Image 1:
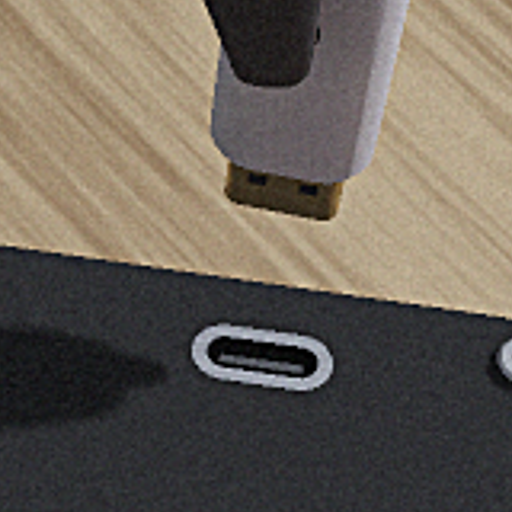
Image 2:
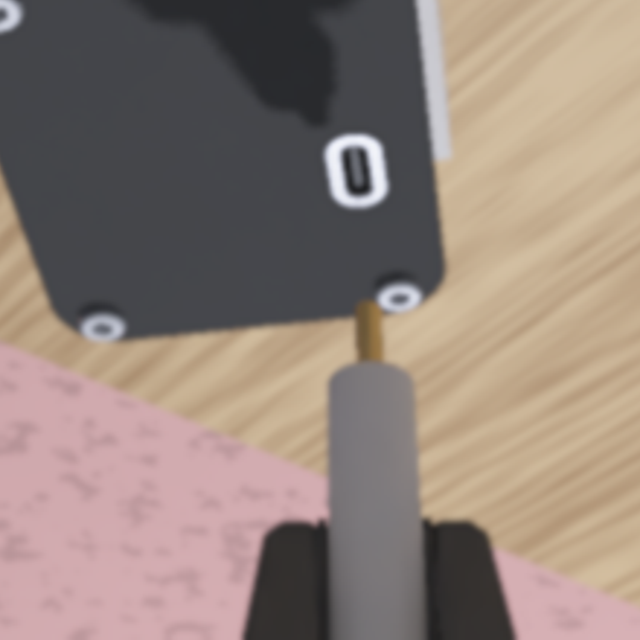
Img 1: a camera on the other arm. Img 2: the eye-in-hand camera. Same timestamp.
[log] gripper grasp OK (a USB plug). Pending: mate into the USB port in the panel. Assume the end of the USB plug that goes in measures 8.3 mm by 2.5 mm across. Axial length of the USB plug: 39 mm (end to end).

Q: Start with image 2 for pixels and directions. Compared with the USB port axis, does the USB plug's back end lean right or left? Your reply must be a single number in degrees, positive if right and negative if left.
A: -3

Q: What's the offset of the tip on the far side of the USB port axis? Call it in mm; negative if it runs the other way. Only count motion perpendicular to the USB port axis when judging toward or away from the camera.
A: -1

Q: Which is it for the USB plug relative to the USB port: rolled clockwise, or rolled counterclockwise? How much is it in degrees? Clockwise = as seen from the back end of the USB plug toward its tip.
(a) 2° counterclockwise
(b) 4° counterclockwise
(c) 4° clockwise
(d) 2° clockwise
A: c
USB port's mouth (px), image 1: (262, 357)
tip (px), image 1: (280, 201)
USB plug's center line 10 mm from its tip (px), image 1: (297, 106)
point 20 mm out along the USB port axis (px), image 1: (294, 185)
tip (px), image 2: (368, 325)
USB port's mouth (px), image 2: (356, 171)
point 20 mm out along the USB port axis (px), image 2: (371, 346)
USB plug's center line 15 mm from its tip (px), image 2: (373, 479)
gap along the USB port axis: 18 mm
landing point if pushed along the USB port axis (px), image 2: (355, 166)
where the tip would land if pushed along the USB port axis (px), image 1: (252, 356)
